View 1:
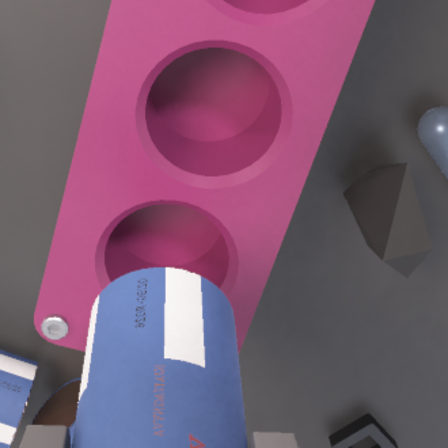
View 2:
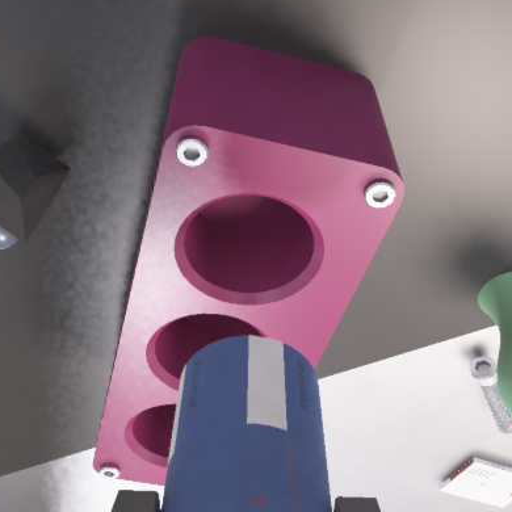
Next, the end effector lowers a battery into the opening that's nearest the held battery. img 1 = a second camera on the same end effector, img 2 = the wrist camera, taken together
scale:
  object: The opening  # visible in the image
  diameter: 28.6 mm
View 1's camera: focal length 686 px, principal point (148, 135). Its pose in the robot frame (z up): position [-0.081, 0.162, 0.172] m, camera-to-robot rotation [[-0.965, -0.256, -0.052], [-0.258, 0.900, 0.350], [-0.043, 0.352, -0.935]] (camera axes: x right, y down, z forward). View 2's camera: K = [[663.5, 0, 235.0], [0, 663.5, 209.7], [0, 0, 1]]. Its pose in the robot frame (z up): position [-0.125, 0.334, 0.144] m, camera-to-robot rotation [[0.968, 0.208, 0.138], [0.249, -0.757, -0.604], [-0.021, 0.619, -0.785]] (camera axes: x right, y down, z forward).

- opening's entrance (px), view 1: (166, 264)
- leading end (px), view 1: (162, 321)
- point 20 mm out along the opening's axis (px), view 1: (164, 317)
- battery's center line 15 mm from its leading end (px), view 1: (161, 388)
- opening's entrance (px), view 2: (248, 252)
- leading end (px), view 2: (249, 388)
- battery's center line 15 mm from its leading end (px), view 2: (247, 452)
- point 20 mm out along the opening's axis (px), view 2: (248, 322)
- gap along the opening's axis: 30 mm
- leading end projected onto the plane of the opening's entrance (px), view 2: (249, 275)
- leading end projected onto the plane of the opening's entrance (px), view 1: (165, 239)

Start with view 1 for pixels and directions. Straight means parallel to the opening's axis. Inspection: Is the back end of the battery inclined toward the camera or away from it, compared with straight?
The back end is inclined 9° away from the camera.

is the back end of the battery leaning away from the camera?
yes

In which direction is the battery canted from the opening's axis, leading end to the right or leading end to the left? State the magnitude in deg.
1° left

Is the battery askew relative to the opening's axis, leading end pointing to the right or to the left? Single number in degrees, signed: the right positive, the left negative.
-1

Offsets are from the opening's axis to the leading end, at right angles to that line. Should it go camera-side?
No.

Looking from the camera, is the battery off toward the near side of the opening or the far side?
Near side

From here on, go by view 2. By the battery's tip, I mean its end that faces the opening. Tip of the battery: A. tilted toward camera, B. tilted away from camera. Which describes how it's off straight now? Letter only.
B
